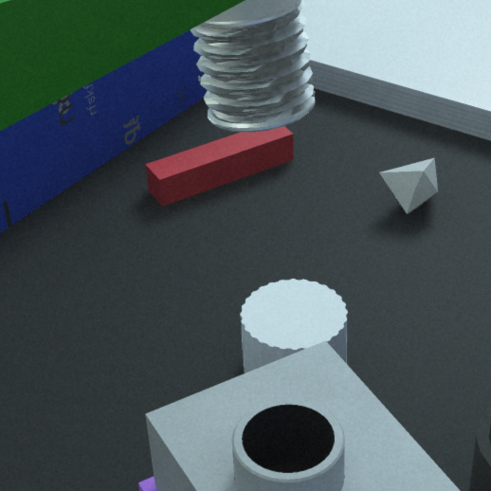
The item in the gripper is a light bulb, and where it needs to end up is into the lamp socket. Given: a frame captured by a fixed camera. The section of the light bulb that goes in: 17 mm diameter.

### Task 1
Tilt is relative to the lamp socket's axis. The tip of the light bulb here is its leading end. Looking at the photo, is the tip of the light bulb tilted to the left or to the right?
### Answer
To the right.

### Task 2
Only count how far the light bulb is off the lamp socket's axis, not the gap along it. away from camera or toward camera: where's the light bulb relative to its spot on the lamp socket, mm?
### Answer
away from camera, 2.1 mm

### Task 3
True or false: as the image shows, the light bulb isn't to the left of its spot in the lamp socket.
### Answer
False

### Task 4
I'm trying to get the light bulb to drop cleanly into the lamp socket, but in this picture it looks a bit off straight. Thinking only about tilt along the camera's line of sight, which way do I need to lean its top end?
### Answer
Toward the camera
